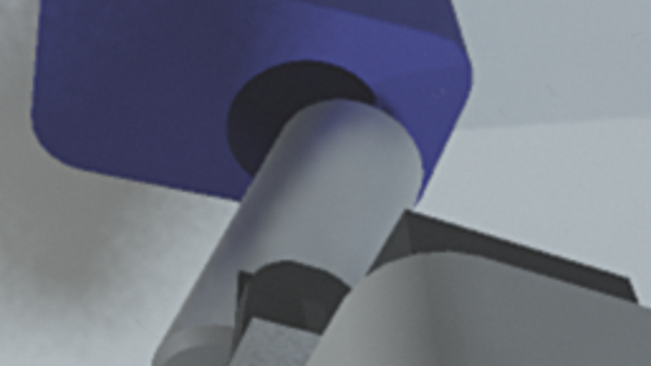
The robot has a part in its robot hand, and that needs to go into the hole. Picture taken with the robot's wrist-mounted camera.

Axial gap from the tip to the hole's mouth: 7 mm
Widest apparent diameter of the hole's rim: 158 px
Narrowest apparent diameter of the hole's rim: 133 px
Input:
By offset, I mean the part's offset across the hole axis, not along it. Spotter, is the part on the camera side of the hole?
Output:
No
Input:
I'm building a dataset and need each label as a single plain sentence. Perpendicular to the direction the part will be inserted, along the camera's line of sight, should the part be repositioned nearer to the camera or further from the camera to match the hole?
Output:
It should be repositioned nearer to the camera.
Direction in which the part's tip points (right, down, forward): [0.28, -0.64, 0.72]
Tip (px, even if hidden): [350, 161]
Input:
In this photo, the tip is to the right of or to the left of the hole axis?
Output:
Right
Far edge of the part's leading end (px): [352, 213]
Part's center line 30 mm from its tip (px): [311, 249]
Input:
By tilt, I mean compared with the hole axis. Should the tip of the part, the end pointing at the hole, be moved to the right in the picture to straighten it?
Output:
No
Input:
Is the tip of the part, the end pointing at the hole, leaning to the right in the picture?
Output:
Yes
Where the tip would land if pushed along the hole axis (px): [348, 142]
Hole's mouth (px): [305, 130]
